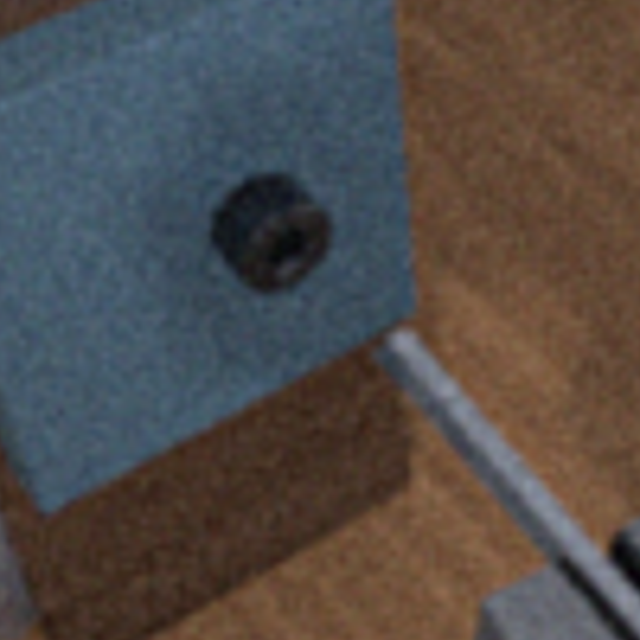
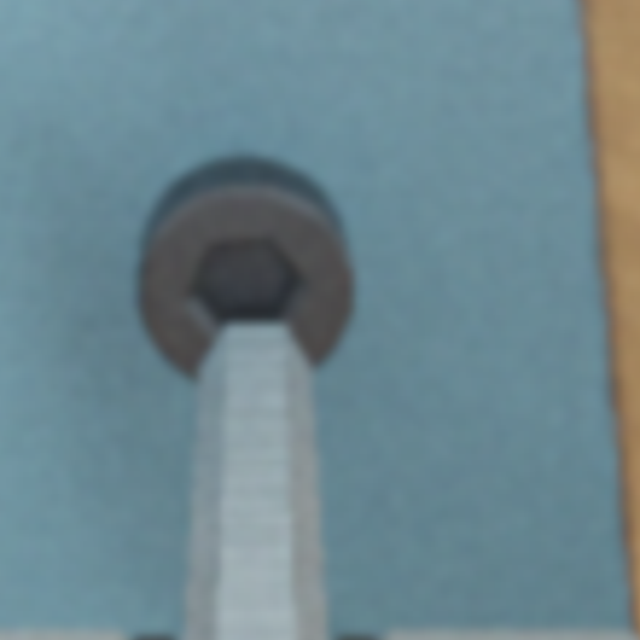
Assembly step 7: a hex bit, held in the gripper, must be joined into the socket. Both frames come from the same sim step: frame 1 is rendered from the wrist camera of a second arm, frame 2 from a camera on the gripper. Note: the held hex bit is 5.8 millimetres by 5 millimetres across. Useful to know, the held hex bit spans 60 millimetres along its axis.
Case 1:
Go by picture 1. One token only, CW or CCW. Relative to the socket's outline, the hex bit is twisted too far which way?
CW

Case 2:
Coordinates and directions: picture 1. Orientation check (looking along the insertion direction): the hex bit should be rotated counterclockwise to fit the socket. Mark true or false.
True

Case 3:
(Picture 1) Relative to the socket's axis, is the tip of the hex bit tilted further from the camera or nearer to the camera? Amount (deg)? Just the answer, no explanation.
Nearer, 0.5°

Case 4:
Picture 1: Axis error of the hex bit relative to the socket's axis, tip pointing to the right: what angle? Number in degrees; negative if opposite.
+1.7

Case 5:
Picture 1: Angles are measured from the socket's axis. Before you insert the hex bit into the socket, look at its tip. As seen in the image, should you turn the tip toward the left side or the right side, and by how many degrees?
The left side, 1.7 degrees

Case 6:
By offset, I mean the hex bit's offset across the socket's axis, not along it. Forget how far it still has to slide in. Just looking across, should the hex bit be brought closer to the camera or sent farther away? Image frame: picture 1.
farther away

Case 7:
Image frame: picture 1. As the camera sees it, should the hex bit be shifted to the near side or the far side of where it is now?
the far side

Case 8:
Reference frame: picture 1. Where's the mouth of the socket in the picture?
(289, 252)

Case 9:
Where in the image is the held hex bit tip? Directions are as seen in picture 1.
(393, 345)

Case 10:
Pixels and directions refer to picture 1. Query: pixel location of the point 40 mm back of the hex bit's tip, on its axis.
(589, 574)

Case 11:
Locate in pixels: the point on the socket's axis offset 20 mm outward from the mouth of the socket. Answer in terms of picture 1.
(376, 348)

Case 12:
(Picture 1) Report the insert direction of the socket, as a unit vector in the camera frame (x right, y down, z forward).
[-0.62, -0.62, 0.47]

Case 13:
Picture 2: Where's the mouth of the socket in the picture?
(246, 293)

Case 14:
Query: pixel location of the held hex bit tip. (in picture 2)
(255, 367)

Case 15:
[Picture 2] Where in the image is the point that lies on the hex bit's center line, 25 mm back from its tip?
(255, 573)

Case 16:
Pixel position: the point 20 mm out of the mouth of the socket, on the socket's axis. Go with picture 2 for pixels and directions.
(252, 405)

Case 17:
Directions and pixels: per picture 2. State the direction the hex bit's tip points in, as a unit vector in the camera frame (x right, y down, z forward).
[0.00, -0.34, 0.94]

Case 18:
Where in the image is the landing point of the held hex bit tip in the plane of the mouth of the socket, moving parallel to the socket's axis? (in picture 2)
(247, 241)

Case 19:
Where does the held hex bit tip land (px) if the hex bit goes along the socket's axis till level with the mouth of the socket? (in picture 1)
(289, 232)
